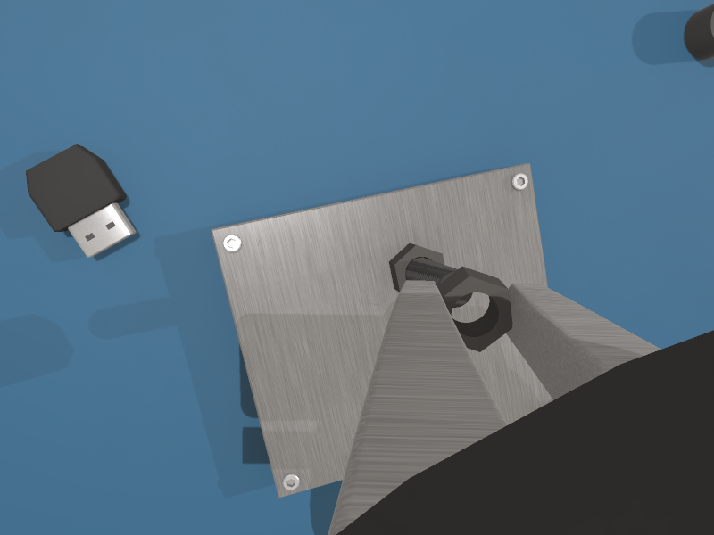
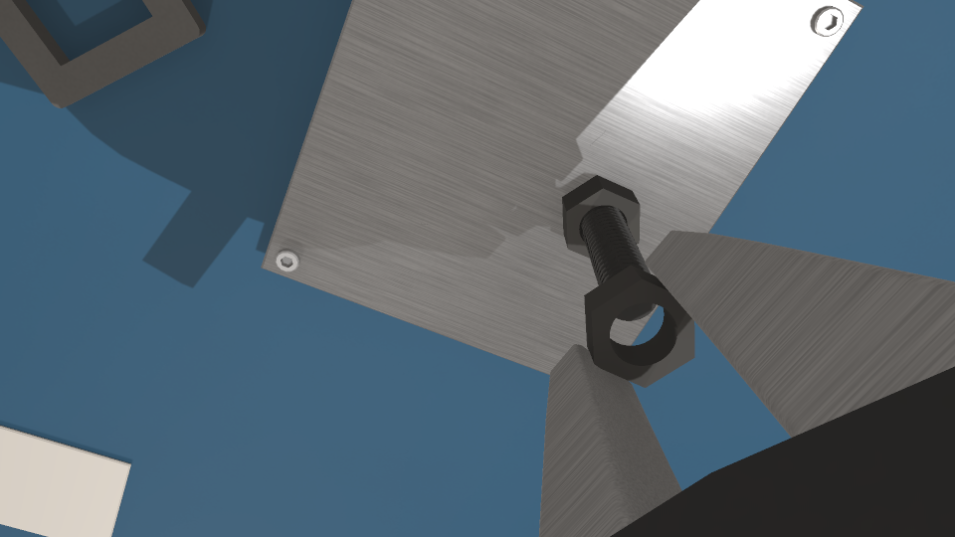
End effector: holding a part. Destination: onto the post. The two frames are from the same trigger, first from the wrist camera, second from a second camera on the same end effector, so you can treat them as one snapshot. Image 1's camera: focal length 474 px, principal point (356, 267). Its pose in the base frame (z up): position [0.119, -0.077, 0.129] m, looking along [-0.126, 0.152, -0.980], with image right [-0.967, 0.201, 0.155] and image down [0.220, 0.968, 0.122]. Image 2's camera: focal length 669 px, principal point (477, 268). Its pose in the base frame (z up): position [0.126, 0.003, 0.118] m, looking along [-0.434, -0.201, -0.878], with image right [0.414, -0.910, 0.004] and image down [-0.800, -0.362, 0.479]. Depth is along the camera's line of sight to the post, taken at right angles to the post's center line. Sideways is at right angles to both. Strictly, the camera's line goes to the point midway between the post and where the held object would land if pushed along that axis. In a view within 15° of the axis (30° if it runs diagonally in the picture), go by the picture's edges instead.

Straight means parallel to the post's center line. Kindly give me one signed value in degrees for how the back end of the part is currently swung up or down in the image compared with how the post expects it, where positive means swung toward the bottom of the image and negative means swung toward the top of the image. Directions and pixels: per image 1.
+12°
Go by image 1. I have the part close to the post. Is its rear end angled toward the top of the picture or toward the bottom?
Bottom
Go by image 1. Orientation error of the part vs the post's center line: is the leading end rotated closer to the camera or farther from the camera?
farther
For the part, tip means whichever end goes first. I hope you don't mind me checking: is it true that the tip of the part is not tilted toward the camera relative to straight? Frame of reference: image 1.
Yes
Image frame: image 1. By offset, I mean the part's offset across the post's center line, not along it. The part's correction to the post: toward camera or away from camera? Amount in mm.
Toward camera, 0.9 mm.
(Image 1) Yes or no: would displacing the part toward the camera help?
Yes
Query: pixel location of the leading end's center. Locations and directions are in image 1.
(467, 302)
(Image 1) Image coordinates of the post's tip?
(456, 289)
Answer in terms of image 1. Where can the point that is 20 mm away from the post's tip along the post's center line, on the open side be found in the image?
(489, 304)
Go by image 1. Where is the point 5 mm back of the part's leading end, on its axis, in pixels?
(471, 309)
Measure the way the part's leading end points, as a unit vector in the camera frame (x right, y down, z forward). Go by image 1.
[0.02, -0.27, 0.96]
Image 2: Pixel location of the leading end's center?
(632, 316)
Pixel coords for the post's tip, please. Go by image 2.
(632, 299)
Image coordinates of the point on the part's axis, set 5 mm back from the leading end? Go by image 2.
(638, 326)
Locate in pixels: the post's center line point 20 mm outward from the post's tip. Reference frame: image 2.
(658, 366)
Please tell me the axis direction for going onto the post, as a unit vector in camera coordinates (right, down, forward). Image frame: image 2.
[0.00, -0.48, 0.88]
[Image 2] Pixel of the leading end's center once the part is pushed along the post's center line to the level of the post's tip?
(624, 294)
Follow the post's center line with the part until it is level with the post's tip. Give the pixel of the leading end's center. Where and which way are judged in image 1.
(456, 296)
